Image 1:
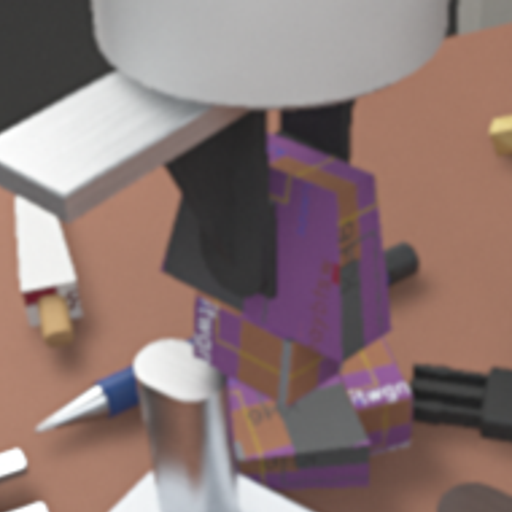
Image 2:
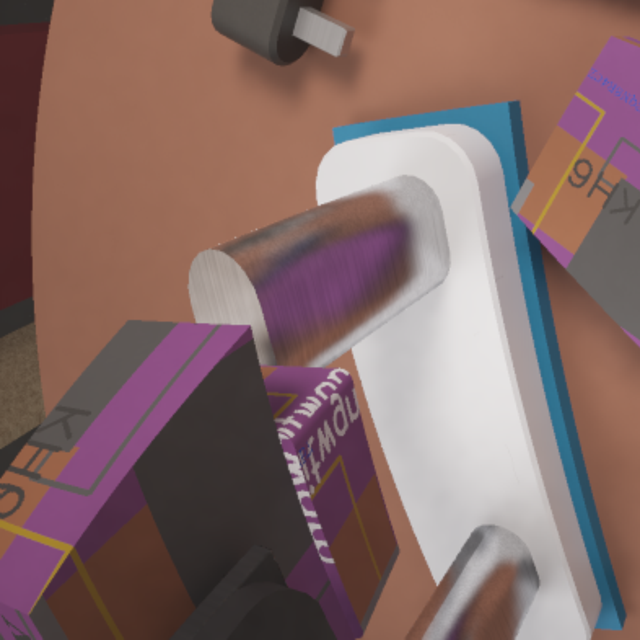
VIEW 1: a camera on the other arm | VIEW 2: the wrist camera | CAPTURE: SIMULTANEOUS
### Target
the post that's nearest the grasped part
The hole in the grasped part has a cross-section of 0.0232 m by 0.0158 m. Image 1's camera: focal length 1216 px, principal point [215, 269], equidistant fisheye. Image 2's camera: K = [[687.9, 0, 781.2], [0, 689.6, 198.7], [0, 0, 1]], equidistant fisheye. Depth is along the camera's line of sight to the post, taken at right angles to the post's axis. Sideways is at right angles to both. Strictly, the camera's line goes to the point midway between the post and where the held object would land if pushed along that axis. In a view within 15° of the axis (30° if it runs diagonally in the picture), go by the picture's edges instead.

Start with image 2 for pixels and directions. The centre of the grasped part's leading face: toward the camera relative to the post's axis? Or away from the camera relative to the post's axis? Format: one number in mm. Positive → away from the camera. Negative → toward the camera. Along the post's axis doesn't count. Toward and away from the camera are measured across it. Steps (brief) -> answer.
Image 2: leading end at [308, 464], post at [231, 333]
Image 1: leading end at [267, 363], post at [181, 369]
Let g be the gap along the axis, d the offset away from image 2's camera, and s the offset downward in image 2
s ≈ 19.8 mm
In image 2 it looks -0.2 mm out along the axis: 0.8 g + 0.6 d - 0.07 s = -0.2
In image 1 it looks -1.1 mm out along the axis: 0.72 g - 0.66 d - 0.21 s = -1.1
Solving: g = 2.7 mm, d = -1.7 mm
So: -1.7

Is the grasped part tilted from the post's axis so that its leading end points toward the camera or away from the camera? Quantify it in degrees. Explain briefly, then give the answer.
Leading end at [308, 464]
20 mm back along its center line: [239, 555]
If it were straight, that would be at [215, 552]
The difference has a component of 14.0 px toward the camera
At about 3.68 px/mm, that's 14.0 / 3.68 = 3.8 mm
Its tail end leans asin(3.8 / 20) = 11° that way, so its leading end points away from the camera
So: away, 11°

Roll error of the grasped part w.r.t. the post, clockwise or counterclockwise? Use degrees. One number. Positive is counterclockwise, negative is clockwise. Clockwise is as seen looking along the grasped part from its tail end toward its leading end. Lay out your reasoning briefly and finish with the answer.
Across its leading end, its midline runs from [281, 365] to [337, 550]
Matched to the post, that would run from [274, 364] to [344, 550]
So it's rolled about 5° clockwise
So: -5
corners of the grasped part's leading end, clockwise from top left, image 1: [189, 356], [249, 321], [345, 370], [286, 409]
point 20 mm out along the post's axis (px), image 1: [173, 303]
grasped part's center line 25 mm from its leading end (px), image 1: [275, 266]
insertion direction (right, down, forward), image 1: [0.07, 0.77, 0.64]
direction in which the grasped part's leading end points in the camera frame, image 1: [-0.05, 0.87, 0.50]
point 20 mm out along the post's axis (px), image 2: [126, 396]
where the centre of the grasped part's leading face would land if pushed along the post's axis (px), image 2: [319, 453]
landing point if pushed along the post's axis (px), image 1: [267, 372]
